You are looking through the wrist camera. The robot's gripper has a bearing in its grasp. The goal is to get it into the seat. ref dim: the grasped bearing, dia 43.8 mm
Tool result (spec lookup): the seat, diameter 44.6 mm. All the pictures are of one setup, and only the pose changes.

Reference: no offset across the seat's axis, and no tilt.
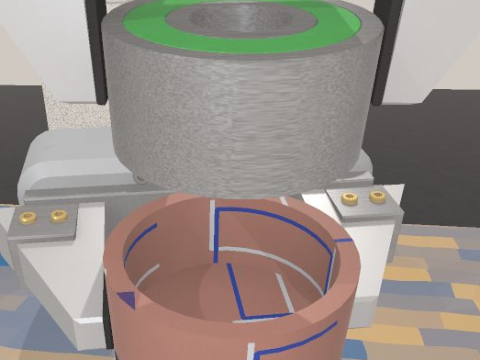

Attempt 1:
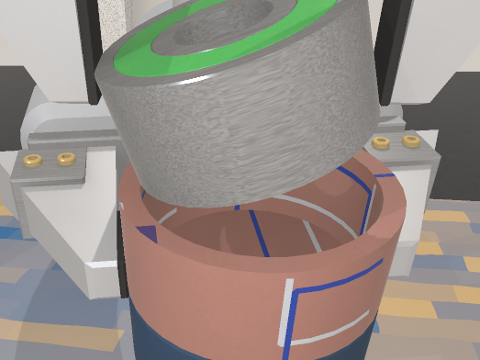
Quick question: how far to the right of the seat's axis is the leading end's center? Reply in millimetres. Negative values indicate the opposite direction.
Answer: -2
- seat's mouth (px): (260, 184)

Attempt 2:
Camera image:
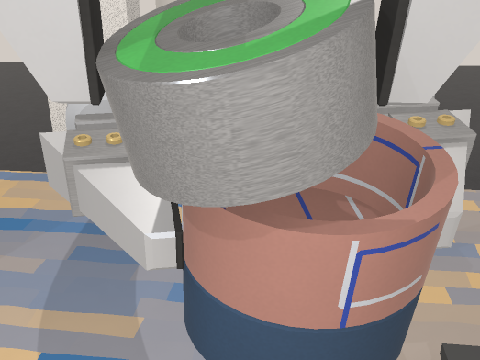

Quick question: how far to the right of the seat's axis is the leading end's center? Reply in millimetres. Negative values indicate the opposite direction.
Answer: -12
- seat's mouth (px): (314, 156)

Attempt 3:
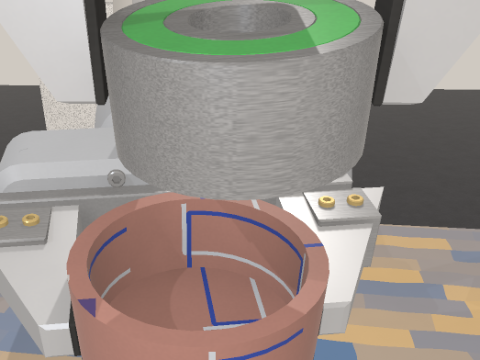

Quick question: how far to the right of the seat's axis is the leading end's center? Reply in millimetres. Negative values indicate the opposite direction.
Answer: +7
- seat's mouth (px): (197, 254)

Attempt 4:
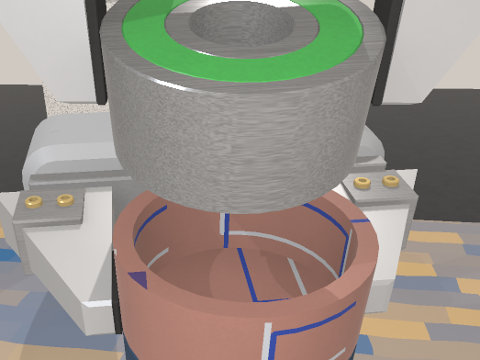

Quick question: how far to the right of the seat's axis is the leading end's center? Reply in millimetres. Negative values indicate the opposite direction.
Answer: -3
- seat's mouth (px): (243, 229)

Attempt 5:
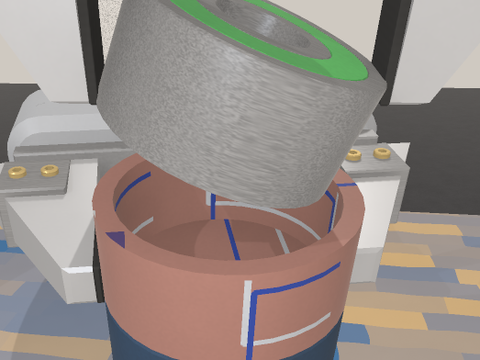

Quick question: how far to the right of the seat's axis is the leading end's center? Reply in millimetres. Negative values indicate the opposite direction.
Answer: -2
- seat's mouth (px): (227, 192)
